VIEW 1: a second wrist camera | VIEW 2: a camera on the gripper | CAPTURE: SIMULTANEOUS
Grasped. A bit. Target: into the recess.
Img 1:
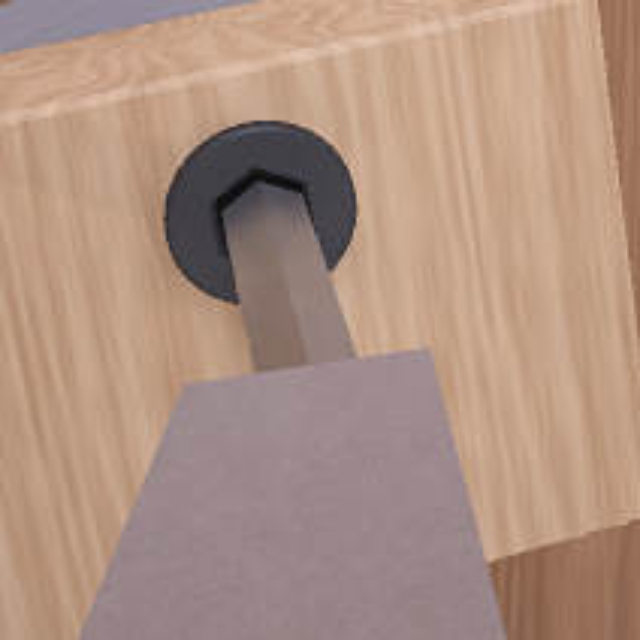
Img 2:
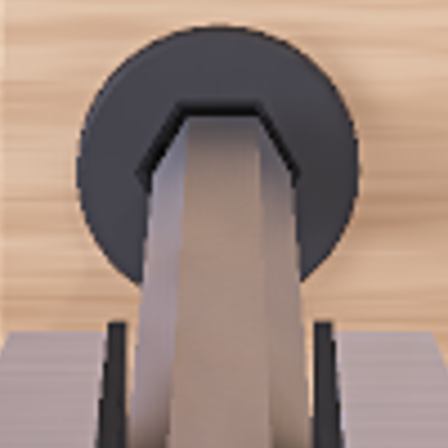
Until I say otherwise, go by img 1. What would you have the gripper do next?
It's lined up and straight, so slide it straight in.
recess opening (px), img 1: [262, 218]
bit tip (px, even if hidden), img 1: [264, 221]
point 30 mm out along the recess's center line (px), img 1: [306, 384]
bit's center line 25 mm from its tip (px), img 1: [301, 354]
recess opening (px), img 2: [218, 173]
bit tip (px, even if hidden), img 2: [222, 172]
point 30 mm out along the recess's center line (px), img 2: [215, 366]
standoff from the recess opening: 0 mm
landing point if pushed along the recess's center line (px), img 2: [222, 171]
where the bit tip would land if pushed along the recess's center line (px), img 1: [264, 220]
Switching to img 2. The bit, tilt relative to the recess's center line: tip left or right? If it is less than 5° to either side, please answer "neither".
neither
